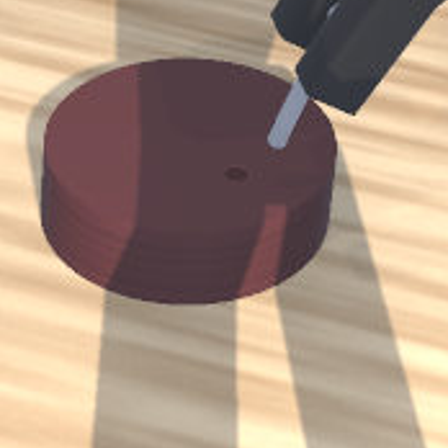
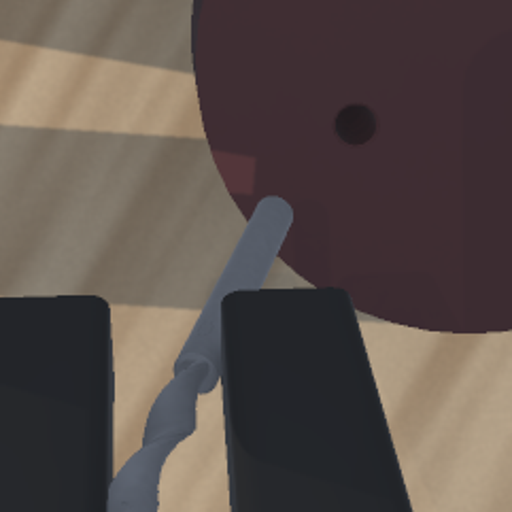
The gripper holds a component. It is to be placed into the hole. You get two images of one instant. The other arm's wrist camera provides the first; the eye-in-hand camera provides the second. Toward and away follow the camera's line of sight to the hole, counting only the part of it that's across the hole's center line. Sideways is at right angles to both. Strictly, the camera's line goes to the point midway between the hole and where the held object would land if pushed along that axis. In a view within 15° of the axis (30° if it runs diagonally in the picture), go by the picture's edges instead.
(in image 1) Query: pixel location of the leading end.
x=276, y=141
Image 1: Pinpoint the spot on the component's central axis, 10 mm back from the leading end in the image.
x=294, y=103
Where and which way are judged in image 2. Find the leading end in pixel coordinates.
x=275, y=211
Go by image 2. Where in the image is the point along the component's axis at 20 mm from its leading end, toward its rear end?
x=210, y=344
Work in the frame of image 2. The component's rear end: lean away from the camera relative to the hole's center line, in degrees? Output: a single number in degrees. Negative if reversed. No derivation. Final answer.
1
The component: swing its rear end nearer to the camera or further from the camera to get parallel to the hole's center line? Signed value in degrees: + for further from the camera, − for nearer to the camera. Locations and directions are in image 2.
-1
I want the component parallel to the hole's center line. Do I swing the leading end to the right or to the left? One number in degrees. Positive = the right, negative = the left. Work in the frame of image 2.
-21
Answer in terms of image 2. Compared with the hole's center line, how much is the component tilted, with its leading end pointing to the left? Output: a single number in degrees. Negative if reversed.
-21
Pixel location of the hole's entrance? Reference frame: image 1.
x=236, y=172
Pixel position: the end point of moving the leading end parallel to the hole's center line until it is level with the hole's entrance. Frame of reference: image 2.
x=263, y=169
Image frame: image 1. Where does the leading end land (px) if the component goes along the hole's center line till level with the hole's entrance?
x=270, y=201
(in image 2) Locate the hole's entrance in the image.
x=356, y=125
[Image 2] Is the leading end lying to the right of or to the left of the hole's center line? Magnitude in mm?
10 mm left
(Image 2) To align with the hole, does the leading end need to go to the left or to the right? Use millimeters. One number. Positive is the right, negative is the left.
10
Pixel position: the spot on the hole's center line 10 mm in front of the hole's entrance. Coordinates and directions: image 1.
x=241, y=123
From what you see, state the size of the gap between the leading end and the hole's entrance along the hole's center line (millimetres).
12
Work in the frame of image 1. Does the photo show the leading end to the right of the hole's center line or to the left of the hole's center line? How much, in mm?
6 mm right
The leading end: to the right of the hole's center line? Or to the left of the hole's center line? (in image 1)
right
